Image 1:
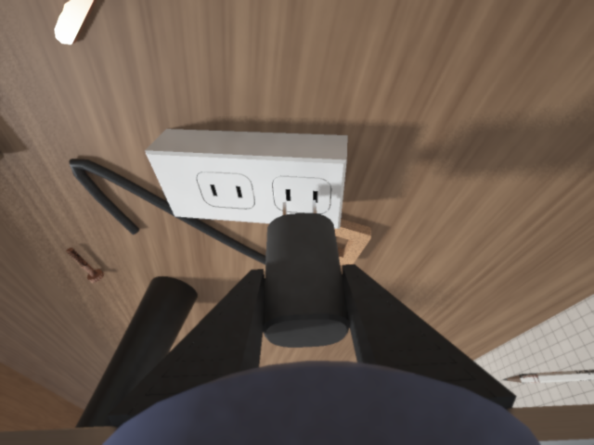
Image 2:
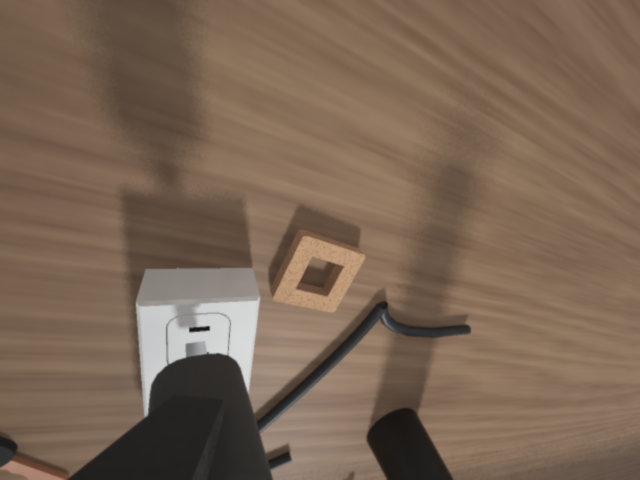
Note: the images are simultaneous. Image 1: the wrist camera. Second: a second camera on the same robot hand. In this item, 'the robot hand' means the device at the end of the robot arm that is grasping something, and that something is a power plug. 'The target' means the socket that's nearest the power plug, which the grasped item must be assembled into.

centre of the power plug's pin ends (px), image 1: (299, 205)
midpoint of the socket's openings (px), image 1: (301, 196)
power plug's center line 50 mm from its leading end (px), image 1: (305, 314)
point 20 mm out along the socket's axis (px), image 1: (295, 226)
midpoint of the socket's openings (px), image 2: (199, 342)
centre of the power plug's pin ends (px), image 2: (195, 359)
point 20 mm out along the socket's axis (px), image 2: (198, 387)
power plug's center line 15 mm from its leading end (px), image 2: (198, 389)
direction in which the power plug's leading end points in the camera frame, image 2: [-0.41, -0.27, 0.87]
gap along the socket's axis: 8.1 mm
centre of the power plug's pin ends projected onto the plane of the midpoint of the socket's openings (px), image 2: (195, 342)
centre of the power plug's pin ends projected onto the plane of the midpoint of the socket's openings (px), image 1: (301, 194)
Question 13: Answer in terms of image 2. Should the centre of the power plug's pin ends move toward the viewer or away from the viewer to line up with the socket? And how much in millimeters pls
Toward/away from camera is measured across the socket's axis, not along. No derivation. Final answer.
away, 0.1 mm
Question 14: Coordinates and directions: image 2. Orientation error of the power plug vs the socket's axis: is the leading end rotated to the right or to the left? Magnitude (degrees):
left, 4.0°
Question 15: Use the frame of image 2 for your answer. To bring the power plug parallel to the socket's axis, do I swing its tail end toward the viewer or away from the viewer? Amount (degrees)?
away, 9.8°
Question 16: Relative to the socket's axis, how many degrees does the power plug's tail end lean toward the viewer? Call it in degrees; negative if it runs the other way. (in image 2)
9.8
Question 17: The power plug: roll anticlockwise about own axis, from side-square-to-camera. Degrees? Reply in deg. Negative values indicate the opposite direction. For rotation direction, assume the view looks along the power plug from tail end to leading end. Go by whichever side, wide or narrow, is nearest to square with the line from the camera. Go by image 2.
-4.5
